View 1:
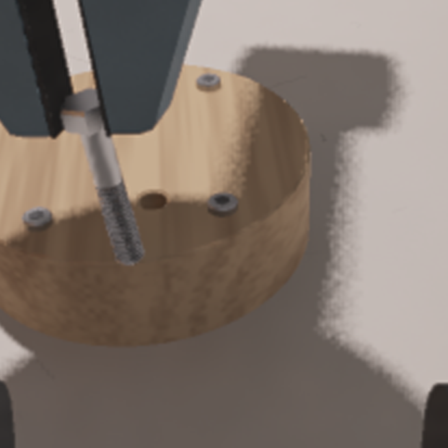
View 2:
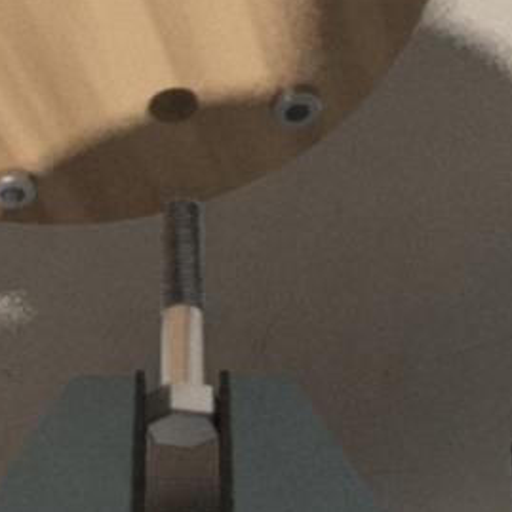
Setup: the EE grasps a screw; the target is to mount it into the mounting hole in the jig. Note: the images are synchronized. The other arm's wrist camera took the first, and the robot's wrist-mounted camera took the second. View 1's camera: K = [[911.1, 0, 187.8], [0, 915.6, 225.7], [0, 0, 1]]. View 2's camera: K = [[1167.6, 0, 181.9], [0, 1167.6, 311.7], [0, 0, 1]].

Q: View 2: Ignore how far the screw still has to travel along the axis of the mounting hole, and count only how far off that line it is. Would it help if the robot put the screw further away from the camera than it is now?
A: No
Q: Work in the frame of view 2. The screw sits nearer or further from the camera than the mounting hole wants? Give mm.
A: Further, 17.1 mm.
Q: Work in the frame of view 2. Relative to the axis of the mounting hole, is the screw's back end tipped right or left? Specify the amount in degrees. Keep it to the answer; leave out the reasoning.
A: 7° left
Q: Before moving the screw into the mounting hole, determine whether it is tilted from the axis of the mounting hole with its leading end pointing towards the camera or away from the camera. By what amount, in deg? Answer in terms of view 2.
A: 1° away
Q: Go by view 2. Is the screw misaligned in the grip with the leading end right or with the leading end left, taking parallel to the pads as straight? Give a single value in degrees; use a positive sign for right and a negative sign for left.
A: 0
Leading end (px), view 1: (130, 256)
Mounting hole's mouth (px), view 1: (152, 199)
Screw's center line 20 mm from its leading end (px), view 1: (102, 159)
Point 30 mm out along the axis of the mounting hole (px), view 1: (135, 54)
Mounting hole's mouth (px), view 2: (174, 108)
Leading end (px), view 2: (182, 208)
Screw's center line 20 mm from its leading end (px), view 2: (182, 346)
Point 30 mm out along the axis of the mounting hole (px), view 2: (210, 335)
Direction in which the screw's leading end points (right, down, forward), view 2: [0.00, -0.83, 0.56]
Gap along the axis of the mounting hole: 0.4 mm
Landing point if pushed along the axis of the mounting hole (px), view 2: (182, 205)
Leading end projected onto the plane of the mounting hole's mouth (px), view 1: (130, 258)
